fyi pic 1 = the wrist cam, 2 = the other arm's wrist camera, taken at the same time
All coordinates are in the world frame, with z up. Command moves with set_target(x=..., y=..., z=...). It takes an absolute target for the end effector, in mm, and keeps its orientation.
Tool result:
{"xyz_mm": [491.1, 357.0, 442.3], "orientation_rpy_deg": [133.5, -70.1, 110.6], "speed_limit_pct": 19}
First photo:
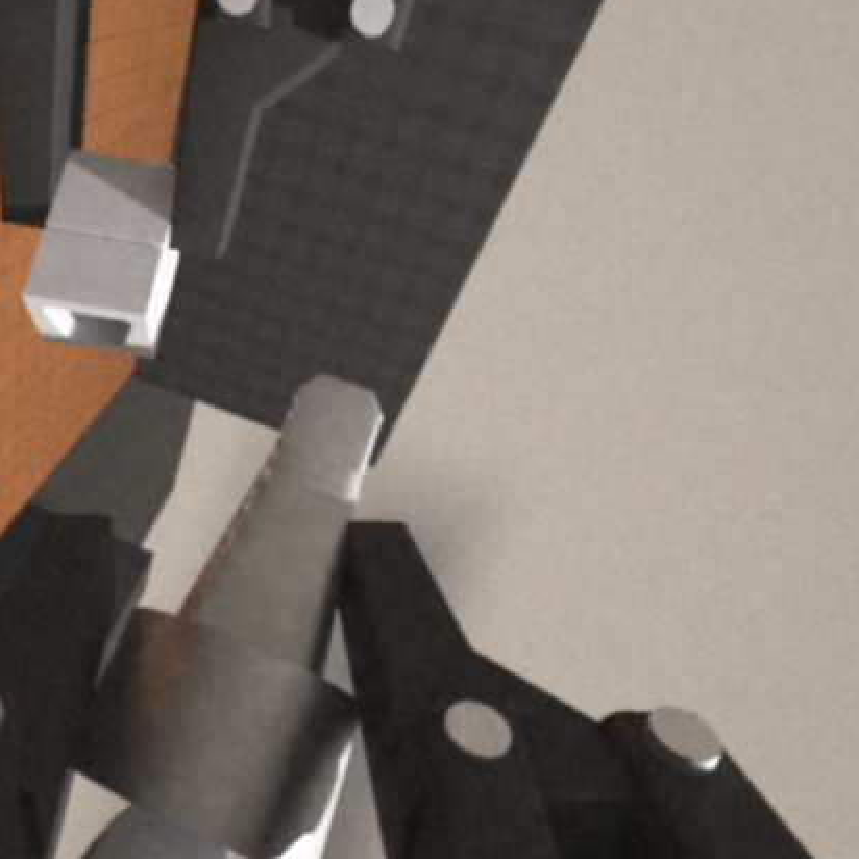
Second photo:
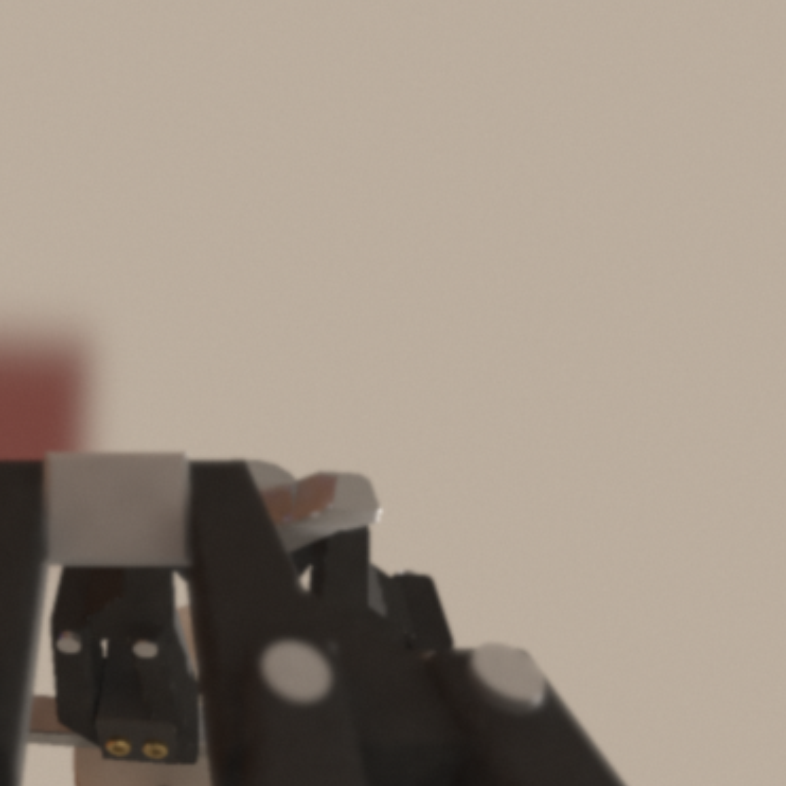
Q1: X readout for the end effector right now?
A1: 491.1
